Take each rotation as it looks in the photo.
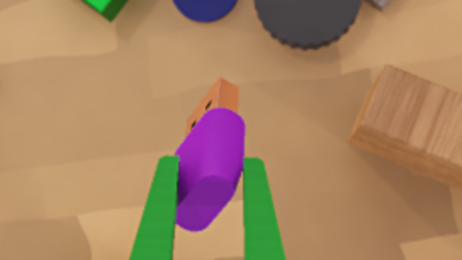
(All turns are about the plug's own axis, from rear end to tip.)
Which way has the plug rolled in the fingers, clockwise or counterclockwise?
Clockwise

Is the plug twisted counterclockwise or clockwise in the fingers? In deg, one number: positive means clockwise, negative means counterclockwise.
31

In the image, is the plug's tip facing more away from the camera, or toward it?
Away
